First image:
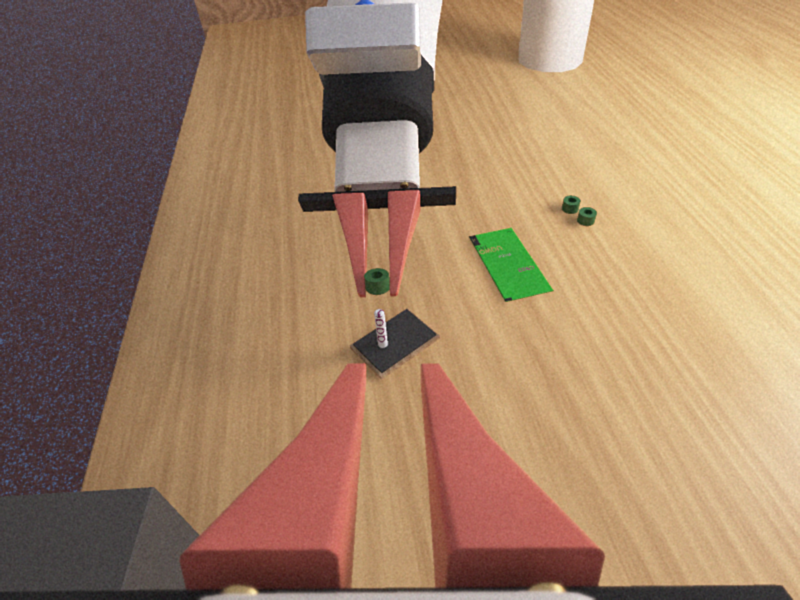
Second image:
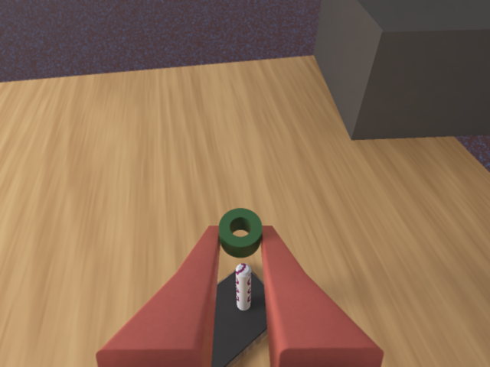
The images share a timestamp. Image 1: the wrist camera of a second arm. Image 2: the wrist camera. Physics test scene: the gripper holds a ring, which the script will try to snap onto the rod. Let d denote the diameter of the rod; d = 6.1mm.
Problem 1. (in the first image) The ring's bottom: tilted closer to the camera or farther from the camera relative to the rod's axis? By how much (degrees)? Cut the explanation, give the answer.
9° closer
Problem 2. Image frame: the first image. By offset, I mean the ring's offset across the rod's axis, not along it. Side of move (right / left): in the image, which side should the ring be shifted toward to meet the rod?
Left
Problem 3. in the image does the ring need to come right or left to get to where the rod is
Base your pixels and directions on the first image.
left
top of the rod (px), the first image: (379, 311)
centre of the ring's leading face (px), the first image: (377, 288)
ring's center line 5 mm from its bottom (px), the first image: (377, 281)
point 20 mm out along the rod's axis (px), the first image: (376, 288)
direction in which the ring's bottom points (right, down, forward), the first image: [0.06, 0.80, 0.60]
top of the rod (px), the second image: (243, 268)
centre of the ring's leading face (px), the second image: (240, 239)
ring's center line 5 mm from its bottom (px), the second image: (240, 232)
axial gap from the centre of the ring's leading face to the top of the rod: 0.0200 m
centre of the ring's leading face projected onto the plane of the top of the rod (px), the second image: (241, 268)
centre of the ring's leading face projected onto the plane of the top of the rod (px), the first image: (380, 311)
